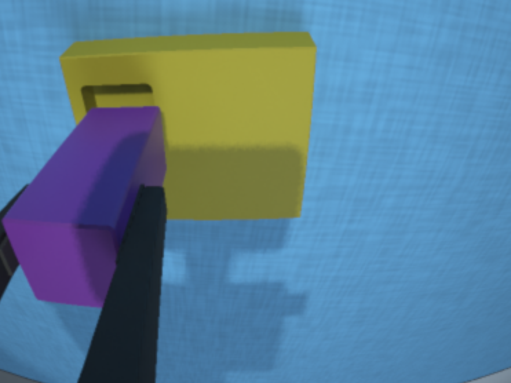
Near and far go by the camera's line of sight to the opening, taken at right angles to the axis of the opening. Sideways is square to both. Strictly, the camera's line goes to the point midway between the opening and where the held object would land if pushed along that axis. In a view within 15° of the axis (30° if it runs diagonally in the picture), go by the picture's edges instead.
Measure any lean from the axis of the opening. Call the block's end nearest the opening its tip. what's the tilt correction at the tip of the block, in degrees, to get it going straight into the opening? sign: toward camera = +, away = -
+9.8°

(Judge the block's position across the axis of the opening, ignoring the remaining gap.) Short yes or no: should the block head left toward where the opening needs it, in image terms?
Yes

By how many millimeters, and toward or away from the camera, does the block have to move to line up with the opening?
1.3 mm toward the camera.

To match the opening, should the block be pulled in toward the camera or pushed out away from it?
Pulled in
